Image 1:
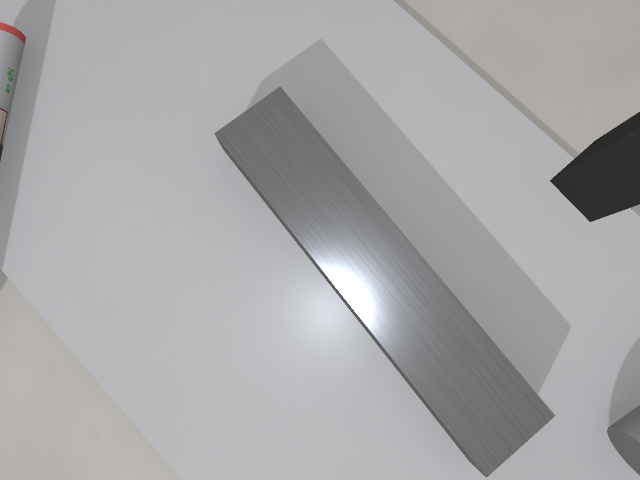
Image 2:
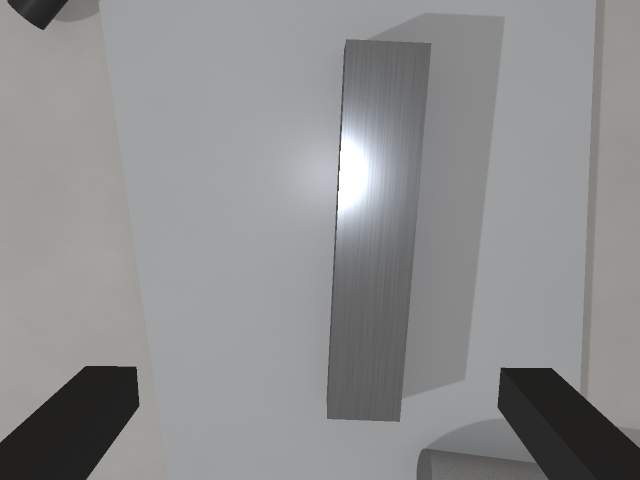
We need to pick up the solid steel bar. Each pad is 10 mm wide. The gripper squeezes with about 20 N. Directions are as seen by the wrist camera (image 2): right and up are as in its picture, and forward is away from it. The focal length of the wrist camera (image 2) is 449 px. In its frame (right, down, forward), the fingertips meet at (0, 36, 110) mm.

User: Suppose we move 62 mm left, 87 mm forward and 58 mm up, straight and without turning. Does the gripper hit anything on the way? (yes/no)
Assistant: no

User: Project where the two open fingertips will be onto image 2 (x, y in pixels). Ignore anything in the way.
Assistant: (77, 187) and (278, 188)
